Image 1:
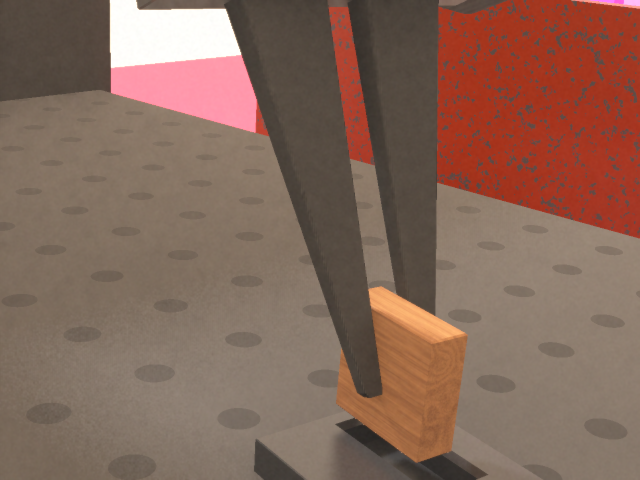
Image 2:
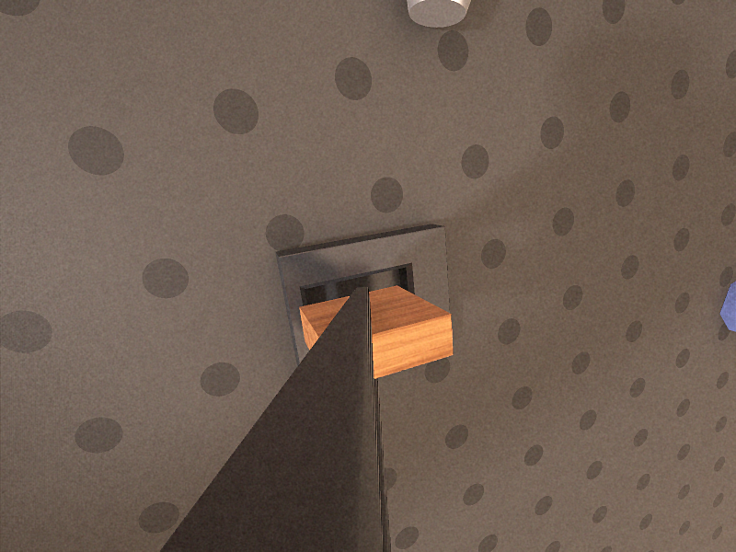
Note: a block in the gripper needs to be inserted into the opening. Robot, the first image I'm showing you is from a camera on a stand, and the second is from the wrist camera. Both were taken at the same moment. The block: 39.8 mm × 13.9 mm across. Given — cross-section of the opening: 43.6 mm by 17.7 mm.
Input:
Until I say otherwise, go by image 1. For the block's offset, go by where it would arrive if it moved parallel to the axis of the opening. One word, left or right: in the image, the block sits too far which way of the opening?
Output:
left
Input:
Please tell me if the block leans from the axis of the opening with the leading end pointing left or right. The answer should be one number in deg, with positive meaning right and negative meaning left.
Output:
-1
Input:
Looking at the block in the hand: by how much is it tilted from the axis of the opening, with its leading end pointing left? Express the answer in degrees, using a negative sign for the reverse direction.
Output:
1
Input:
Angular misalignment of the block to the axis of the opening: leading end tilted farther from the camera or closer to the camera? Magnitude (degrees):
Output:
0 degrees
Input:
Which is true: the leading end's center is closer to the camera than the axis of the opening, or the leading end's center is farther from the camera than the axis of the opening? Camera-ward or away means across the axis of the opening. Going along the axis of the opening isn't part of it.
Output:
Farther
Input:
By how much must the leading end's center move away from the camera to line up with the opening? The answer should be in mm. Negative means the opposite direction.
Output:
-2.7
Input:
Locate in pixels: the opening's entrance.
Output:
(408, 448)
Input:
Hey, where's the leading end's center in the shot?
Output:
(391, 427)
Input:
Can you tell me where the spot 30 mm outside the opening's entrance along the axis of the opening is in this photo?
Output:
(417, 360)
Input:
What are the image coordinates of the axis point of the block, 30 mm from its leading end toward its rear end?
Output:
(401, 340)
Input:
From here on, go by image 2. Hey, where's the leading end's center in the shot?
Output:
(352, 312)
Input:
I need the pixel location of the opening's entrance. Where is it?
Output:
(361, 299)
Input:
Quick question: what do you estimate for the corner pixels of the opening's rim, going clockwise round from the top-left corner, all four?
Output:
(305, 290), (408, 268), (411, 307), (312, 332)
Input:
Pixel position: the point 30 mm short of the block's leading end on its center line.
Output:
(382, 340)
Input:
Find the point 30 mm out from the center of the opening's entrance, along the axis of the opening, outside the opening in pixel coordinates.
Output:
(391, 325)
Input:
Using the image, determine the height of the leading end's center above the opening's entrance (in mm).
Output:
4.9 mm
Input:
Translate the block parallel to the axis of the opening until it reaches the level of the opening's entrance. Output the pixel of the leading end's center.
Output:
(348, 308)
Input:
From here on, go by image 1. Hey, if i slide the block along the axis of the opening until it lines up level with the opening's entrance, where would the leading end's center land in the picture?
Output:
(390, 441)
